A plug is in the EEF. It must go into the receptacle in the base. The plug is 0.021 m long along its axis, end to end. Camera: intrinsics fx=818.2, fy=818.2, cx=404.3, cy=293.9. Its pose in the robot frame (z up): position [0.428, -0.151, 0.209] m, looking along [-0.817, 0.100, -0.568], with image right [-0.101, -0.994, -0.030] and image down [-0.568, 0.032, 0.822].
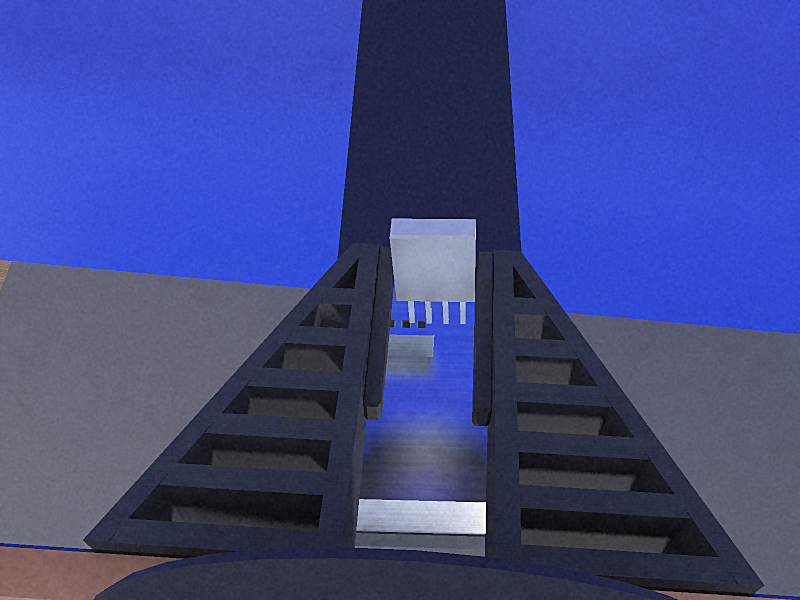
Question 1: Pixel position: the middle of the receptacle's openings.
(398, 323)
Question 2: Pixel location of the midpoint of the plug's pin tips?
(437, 321)
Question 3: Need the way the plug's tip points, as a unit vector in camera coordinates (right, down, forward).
[0.06, 0.62, 0.78]
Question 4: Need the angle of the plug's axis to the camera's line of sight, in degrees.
37
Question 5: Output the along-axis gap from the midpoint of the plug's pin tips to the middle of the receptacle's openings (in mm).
9.5
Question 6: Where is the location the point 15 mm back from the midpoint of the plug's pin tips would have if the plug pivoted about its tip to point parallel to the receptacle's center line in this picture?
(440, 261)
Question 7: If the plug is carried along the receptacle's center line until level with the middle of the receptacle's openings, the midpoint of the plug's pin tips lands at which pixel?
(436, 353)
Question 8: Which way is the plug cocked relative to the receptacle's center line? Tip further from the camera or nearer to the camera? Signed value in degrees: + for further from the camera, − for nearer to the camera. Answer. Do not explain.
-4
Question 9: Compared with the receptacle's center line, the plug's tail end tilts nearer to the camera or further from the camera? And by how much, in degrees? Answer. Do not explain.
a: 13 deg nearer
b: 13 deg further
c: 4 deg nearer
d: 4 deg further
d
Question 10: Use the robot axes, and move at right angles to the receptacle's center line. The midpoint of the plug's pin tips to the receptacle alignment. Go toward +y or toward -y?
+y
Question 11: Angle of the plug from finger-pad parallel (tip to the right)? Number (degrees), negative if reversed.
3
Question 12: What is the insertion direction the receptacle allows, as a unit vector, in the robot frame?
[-1.00, 0.09, 0.00]
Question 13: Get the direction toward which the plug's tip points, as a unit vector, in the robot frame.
[-1.00, 0.04, 0.07]
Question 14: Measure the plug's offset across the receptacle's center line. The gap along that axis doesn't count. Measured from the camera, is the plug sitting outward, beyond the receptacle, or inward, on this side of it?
Inward
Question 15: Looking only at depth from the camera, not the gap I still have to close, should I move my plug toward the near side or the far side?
Toward the far side.
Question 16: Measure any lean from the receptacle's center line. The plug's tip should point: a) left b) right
a
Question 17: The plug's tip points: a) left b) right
b
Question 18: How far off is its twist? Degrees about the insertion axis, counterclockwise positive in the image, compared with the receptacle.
-2
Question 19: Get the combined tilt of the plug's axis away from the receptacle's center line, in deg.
5
